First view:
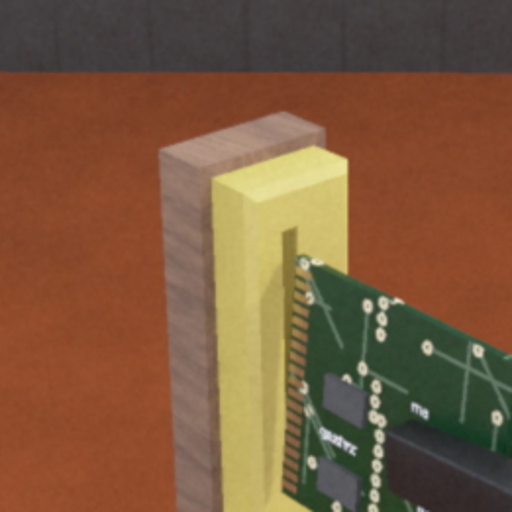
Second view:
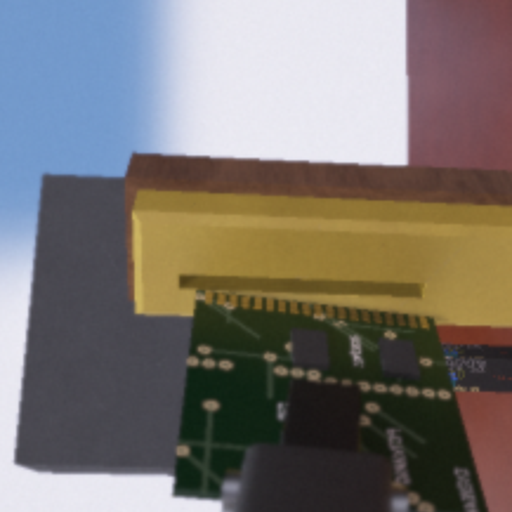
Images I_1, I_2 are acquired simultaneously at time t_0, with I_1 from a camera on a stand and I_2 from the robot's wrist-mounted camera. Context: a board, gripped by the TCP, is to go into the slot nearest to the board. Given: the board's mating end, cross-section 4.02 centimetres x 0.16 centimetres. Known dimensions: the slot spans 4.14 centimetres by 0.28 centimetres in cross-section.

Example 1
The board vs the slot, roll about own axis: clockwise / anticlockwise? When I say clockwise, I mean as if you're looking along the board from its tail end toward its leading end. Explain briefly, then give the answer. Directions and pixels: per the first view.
Across its leading end, its midline runs from (284, 489) to (299, 255)
Matched to the slot, that would run from (293, 486) to (289, 257)
So it's rolled about 5° clockwise
Answer: clockwise
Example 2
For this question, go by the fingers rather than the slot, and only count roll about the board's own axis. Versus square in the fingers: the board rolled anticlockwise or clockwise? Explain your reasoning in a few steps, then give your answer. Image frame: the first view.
Across its leading end, its midline runs from (284, 489) to (299, 255)
Square in the fingers, that would run from (293, 486) to (289, 257)
So it's rolled about 5° clockwise
Answer: clockwise
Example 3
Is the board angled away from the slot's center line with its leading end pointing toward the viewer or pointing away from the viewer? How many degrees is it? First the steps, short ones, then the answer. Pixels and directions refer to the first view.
If it were straight, the board would be seen about 45° from end-on
It's seen about 45° from end-on
Its tail end leans 45 - 45 = 0°
Answer: 0°
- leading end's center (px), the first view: (291, 375)
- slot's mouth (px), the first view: (292, 352)
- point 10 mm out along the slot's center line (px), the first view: (332, 374)
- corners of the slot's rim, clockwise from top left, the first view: (282, 232), (297, 227), (300, 464), (287, 470)
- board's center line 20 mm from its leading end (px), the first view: (375, 423)
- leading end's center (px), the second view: (316, 307)
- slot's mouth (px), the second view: (302, 286)
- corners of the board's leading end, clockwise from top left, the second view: (197, 289), (432, 316), (430, 324), (196, 297)
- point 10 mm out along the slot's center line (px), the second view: (304, 318)
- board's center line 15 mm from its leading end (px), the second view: (320, 358)
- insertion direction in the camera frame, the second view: [-0.05, -0.50, 0.86]
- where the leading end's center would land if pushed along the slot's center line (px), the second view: (315, 298)
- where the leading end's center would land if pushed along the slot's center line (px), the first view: (280, 369)
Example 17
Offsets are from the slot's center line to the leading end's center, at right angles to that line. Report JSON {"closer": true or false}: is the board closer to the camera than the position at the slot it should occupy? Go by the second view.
{"closer": false}
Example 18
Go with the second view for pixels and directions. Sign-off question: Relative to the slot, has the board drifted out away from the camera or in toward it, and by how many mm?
Out away from the camera, 2.5 mm
